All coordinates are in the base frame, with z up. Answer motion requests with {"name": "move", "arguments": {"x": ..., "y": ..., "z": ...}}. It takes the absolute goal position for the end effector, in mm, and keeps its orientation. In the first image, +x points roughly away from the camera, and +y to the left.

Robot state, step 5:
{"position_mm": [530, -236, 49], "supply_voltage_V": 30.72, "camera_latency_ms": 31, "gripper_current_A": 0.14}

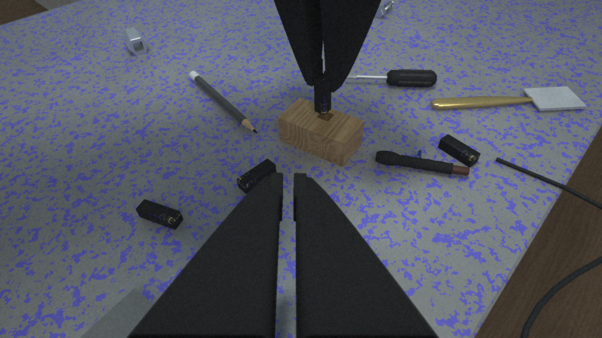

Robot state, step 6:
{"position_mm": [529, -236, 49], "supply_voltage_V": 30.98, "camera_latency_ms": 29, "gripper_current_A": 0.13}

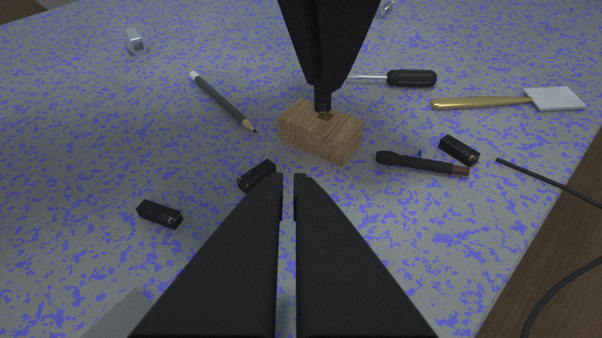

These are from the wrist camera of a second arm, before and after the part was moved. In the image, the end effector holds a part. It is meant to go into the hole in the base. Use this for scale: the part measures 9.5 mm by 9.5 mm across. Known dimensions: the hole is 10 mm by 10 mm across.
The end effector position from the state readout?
[529, -236, 49]
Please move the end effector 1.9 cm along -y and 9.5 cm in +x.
{"name": "move", "arguments": {"x": 624, "y": -255, "z": 49}}
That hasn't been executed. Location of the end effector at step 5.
[530, -236, 49]
